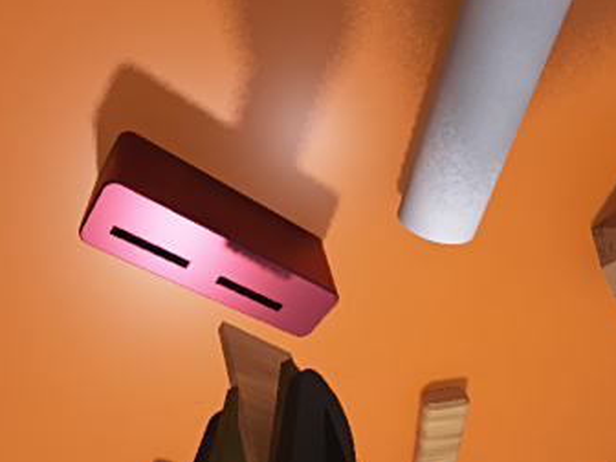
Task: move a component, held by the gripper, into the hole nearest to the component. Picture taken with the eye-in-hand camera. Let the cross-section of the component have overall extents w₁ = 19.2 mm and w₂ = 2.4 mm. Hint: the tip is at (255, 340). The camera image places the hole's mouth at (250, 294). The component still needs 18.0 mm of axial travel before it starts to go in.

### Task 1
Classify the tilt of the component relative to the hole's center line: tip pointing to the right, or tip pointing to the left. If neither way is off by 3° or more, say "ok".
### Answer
left

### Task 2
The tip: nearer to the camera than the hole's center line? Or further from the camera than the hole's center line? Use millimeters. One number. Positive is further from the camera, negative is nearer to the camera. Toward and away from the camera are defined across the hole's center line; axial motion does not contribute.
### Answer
0.1

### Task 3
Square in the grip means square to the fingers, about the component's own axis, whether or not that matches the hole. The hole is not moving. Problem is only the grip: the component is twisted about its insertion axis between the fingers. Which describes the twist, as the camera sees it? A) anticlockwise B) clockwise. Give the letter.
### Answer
A

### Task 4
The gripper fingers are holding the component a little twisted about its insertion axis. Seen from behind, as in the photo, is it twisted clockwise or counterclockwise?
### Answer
Counterclockwise

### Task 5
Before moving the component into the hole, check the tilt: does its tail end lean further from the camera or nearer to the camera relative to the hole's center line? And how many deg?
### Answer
10° nearer

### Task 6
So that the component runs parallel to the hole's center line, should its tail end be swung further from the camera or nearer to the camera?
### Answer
further

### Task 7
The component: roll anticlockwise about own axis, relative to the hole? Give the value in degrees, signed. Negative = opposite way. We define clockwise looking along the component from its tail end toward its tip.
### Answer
-2

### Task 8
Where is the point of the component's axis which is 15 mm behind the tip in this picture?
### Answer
(267, 377)

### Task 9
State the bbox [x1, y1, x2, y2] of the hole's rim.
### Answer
[214, 274, 283, 312]

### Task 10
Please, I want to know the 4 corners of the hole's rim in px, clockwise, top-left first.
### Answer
(220, 274), (283, 305), (278, 312), (214, 282)

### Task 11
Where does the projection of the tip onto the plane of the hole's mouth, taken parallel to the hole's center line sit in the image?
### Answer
(250, 294)

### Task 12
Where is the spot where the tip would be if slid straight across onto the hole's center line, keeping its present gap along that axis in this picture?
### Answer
(254, 340)
